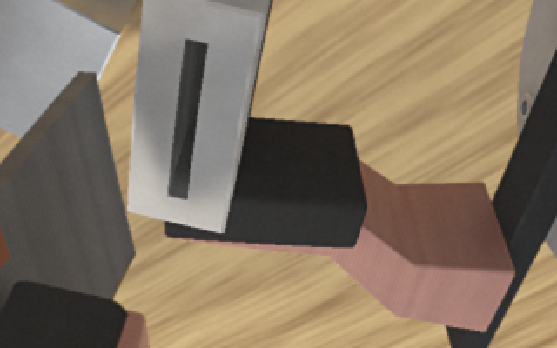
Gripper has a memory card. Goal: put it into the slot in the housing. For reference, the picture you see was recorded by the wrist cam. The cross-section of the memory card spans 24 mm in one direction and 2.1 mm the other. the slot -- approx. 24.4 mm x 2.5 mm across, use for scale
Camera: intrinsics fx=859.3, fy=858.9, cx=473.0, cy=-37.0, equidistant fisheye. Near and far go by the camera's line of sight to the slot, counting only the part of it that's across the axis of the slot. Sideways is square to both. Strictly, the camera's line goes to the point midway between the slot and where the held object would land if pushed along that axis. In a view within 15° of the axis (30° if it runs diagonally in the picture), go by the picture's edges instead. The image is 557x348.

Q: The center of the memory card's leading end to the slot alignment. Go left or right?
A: Right

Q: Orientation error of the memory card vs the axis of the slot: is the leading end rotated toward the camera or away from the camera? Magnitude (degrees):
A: Away, 7°

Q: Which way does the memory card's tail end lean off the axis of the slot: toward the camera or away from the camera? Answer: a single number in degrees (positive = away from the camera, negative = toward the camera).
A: -7

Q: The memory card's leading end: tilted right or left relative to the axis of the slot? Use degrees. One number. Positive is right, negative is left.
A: 8

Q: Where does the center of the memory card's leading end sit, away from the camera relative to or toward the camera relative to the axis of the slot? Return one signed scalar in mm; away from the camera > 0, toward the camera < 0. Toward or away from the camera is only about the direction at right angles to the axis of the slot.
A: 4.3

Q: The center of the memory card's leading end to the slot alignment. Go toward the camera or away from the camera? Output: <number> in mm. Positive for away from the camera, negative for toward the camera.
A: -4.3

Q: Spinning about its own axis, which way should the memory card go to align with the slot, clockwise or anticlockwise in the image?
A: It should go clockwise.
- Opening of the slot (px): (185, 125)
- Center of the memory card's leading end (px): (108, 167)
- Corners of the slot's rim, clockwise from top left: (185, 38), (208, 43), (187, 200), (167, 195)
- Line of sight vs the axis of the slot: 43°
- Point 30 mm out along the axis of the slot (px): (122, 339)
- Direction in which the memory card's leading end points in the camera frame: [0.00, -0.34, 0.94]
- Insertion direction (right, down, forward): [-0.06, -0.49, 0.87]
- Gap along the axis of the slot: 6.5 mm
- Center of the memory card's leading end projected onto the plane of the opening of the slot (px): (122, 130)
